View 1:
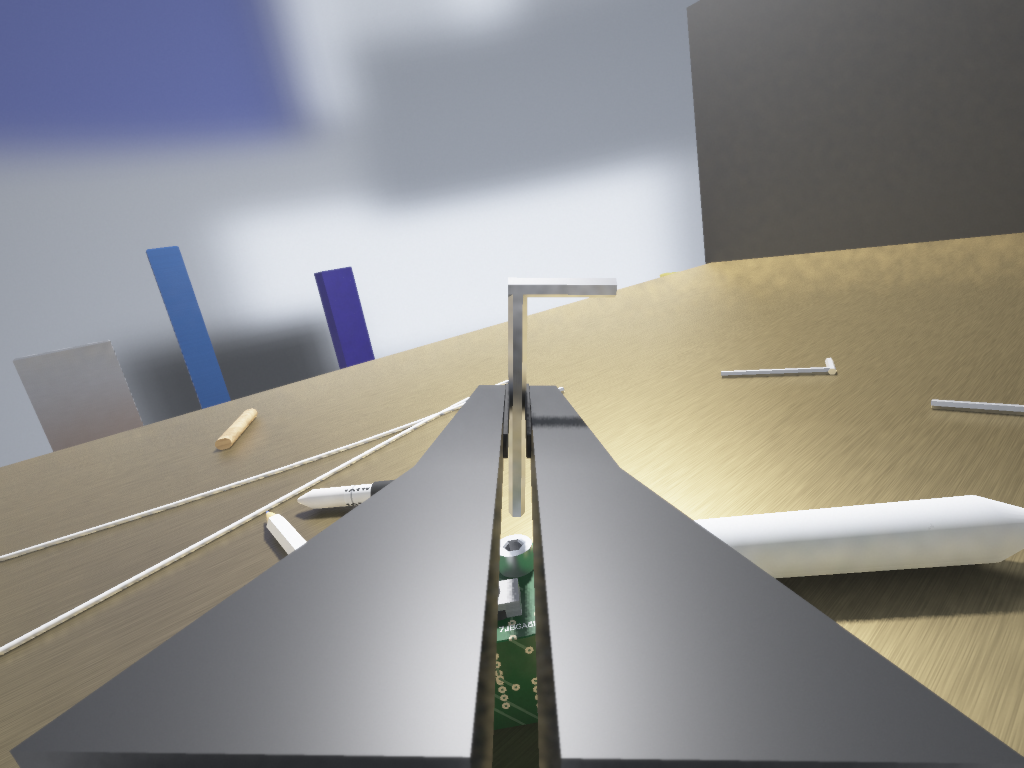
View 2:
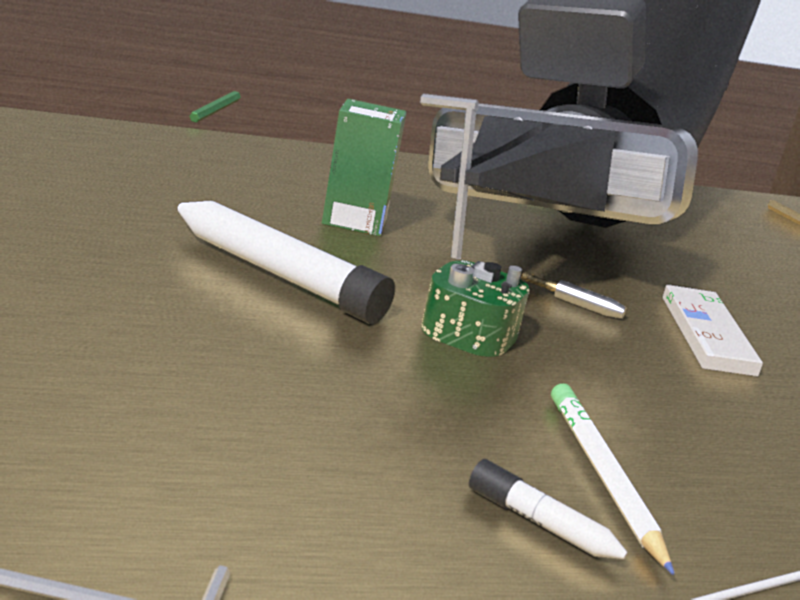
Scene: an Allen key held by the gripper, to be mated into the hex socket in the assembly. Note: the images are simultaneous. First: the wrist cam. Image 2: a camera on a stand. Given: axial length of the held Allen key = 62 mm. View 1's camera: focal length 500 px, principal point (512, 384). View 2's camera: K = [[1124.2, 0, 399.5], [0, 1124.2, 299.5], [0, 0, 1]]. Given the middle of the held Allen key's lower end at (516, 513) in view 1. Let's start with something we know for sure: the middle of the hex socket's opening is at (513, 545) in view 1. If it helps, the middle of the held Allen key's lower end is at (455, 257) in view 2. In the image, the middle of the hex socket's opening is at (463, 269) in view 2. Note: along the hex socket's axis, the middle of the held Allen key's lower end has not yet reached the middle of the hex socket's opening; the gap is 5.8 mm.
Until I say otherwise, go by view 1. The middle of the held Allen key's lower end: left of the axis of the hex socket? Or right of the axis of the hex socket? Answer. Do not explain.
Right
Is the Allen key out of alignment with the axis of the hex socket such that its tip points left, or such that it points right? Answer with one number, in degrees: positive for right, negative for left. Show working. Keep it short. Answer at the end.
Tip at (516, 513)
50 mm back along its center line: (517, 331)
If it were straight, that would be at (480, 327)
The difference has a component of 33.9 px right
At about 4.33 px/mm, that's 33.9 / 4.33 = 7.8 mm
Its upper end leans asin(7.8 / 50) = 9° that way, so its tip points left
=> -9
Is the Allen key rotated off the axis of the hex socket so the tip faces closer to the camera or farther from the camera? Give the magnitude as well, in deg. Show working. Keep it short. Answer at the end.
If it were straight, the Allen key would be seen about 61° from end-on
It's seen about 52° from end-on
Its upper end leans 61 - 52 = 9° closer to the camera, so its tip points farther from the camera
=> 9 degrees farther
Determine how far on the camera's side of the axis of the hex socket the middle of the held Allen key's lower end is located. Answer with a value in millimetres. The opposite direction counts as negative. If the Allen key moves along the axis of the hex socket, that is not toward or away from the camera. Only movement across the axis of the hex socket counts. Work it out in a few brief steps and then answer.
View 1: tip at (516, 513), hex socket at (513, 545)
View 2: tip at (455, 257), hex socket at (463, 269)
Let g be the gap along the axis, d the offset away from view 1's camera, and s the offset to the right in view 1
s ≈ 2.5 mm
In view 1 it looks 7.6 mm out along the axis: 0.84 g + 0.54 d - 0.01 s = 7.6
In view 2 it looks 3.7 mm out along the axis: 0.92 g - 0.38 d + 0.1 s = 3.7
Solving: g = 5.8 mm, d = 5.0 mm
=> -5.0
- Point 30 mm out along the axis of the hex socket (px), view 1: (491, 437)
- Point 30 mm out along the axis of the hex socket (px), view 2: (478, 199)
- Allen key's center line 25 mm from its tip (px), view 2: (462, 195)
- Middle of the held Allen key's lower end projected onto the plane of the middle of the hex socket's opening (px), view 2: (453, 271)
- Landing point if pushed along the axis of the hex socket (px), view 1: (520, 532)
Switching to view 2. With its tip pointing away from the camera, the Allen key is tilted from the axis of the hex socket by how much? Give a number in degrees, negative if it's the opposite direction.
-12
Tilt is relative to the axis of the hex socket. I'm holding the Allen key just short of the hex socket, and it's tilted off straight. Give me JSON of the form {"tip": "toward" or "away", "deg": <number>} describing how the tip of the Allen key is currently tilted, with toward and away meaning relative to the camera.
{"tip": "toward", "deg": 12}
